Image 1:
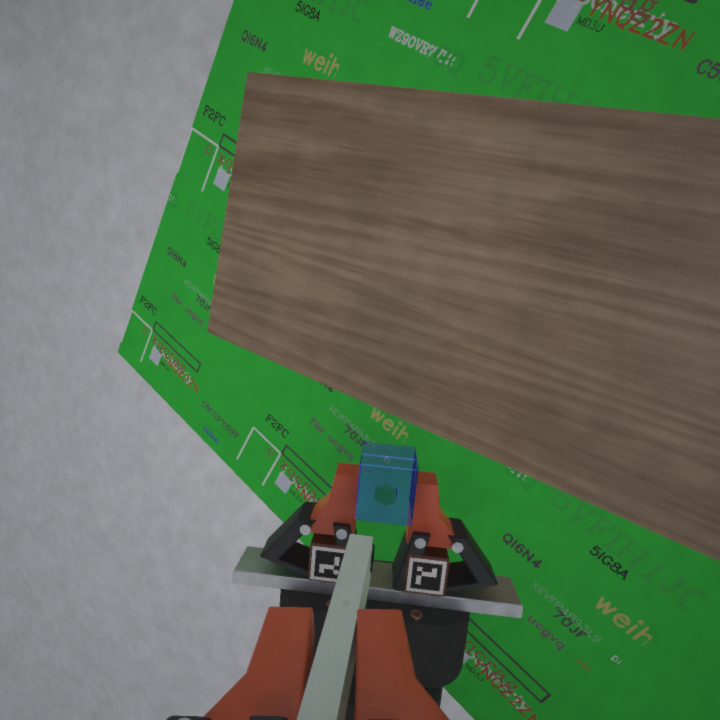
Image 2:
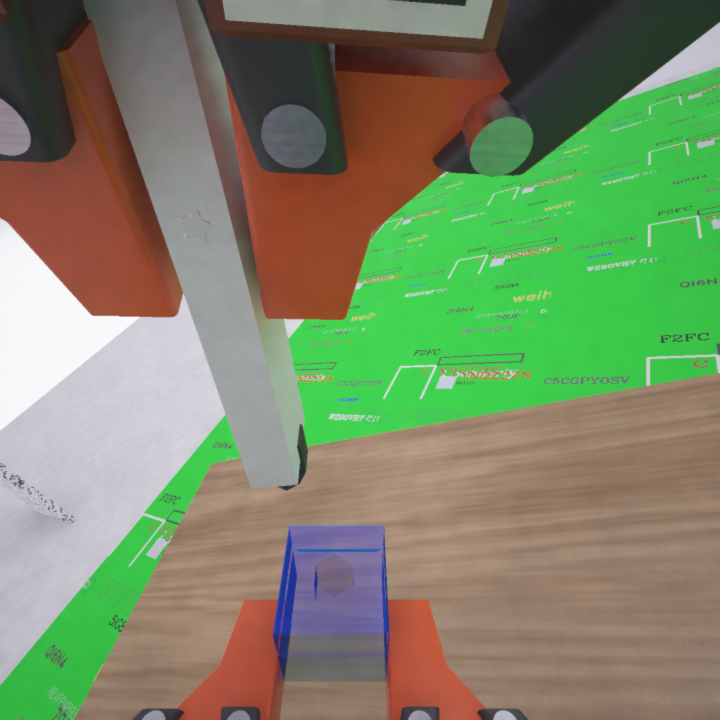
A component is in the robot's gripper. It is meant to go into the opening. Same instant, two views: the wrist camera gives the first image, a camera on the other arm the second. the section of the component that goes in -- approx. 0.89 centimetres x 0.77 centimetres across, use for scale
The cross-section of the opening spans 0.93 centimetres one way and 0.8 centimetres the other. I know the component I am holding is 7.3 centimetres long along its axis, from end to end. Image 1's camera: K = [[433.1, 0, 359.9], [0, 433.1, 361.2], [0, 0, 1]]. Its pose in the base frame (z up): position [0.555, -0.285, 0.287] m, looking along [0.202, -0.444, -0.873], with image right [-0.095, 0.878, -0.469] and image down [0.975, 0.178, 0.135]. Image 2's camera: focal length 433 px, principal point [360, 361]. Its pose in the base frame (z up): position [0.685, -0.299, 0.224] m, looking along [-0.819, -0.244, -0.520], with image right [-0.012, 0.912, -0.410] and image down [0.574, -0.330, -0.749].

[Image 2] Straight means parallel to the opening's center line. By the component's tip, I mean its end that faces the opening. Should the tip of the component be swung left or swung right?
It should be swung left.

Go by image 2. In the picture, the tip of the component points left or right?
right
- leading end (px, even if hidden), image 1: [363, 542]
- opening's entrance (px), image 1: [386, 495]
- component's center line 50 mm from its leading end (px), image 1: [328, 694]
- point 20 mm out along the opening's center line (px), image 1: [385, 525]
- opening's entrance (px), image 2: [334, 573]
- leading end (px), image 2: [287, 479]
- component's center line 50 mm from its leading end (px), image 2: [201, 155]
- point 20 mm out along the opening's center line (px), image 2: [330, 514]
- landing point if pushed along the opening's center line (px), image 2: [301, 575]
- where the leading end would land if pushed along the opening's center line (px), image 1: [368, 494]
